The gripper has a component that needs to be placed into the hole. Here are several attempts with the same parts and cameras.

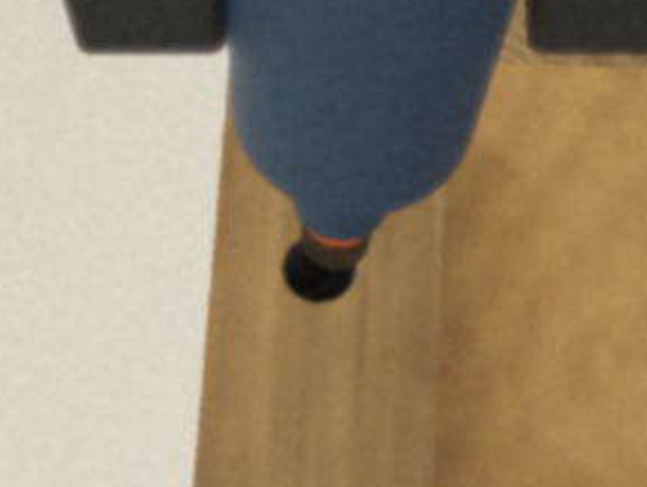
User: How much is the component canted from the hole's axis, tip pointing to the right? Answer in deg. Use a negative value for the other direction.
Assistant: -5.1

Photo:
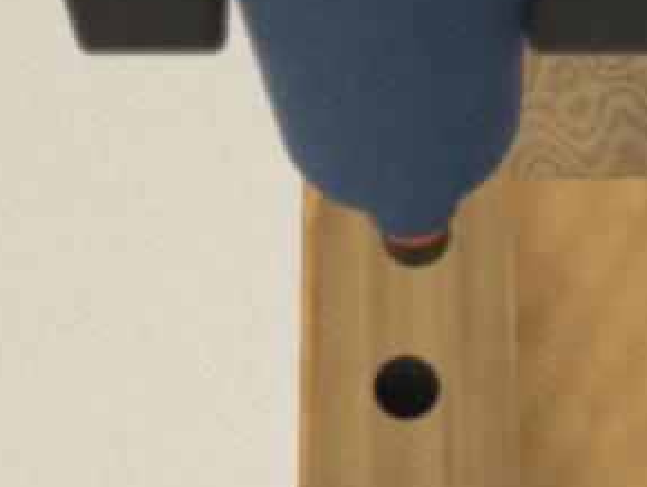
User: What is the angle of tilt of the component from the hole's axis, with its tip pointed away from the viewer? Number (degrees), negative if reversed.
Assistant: 0.5
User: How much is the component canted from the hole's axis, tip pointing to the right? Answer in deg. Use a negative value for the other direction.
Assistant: 4.8

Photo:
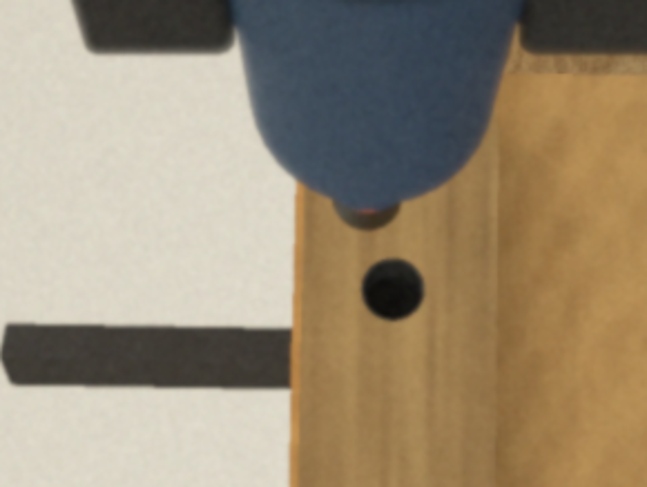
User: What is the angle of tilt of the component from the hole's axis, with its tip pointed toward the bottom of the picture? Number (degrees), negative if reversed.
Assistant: 3.7
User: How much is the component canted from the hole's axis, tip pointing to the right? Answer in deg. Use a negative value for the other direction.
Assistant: -1.5

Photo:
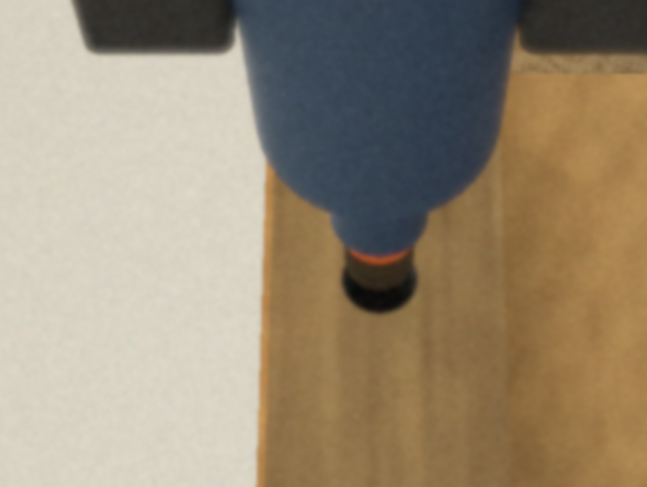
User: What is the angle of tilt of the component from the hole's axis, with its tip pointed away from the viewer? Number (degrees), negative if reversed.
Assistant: -0.2
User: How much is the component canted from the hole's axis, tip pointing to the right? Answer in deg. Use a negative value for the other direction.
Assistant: 0.3

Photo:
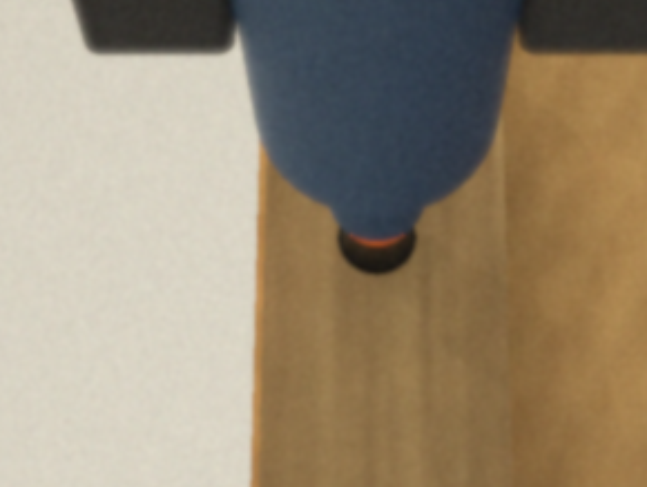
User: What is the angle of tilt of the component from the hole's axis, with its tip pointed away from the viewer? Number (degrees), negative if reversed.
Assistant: 0.0
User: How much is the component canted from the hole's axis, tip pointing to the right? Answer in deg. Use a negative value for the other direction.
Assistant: 0.0
